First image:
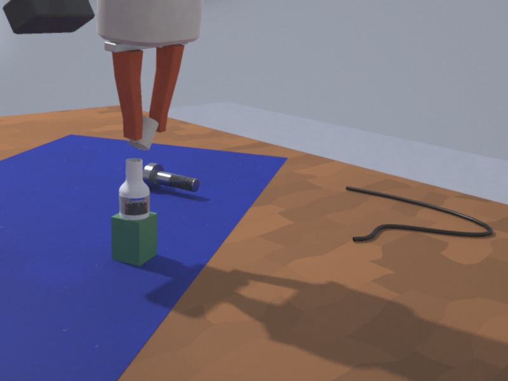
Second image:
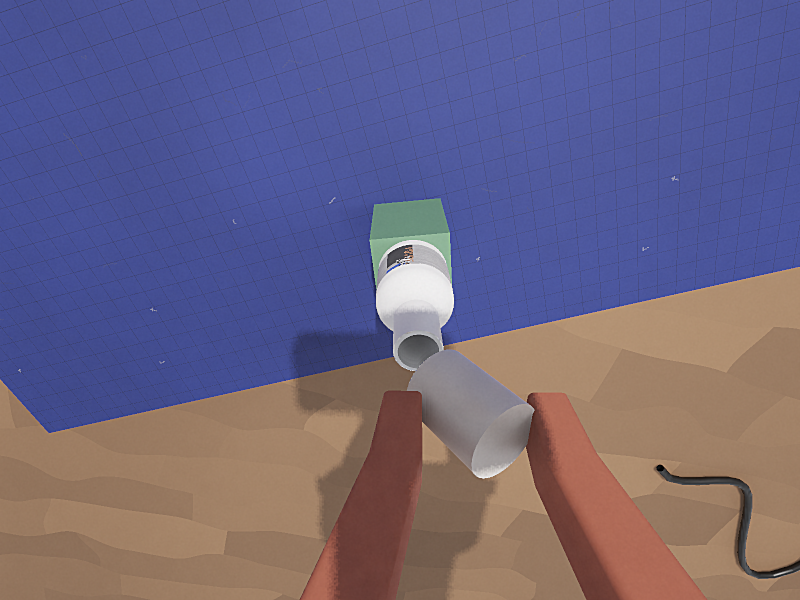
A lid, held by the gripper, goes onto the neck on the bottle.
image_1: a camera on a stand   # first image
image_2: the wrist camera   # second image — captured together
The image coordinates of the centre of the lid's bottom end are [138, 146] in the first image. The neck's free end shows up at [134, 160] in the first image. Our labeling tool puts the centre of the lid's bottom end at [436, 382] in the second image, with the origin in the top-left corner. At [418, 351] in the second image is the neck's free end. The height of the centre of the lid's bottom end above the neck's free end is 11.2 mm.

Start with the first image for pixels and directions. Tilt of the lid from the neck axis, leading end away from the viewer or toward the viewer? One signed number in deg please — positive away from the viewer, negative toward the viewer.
-28
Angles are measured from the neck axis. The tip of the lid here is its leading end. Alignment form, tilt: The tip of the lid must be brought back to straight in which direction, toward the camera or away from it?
The tip must be brought back 28° away from the camera.
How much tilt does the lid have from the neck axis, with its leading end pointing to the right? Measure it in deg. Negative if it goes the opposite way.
-20
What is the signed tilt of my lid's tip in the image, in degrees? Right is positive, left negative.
-20°
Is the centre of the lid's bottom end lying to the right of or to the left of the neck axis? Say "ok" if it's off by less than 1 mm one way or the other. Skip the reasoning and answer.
Right
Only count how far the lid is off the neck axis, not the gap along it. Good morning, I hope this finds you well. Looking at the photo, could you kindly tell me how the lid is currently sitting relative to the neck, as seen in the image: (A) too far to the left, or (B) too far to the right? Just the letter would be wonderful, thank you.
B
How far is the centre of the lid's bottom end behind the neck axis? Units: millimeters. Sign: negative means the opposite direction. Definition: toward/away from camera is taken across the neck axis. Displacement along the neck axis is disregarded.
+2.4
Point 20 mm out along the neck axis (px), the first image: [134, 136]
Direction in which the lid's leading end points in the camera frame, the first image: [-0.30, 0.93, -0.23]
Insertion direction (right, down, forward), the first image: [-0.05, 0.95, 0.30]
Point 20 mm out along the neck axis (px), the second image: [422, 403]
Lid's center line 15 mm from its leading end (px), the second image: [477, 418]
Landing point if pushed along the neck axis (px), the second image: [433, 354]
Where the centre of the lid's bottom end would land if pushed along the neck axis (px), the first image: [138, 159]
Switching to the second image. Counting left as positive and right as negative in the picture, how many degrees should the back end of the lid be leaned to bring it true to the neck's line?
33°
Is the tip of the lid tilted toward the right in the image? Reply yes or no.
no
